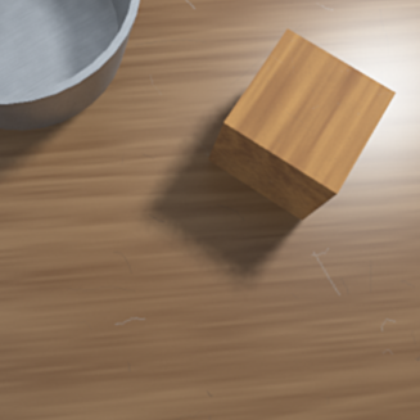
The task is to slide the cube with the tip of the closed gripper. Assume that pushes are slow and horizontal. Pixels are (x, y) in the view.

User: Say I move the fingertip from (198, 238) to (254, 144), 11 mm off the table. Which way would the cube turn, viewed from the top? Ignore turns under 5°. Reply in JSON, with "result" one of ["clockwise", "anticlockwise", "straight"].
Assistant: {"result": "clockwise"}
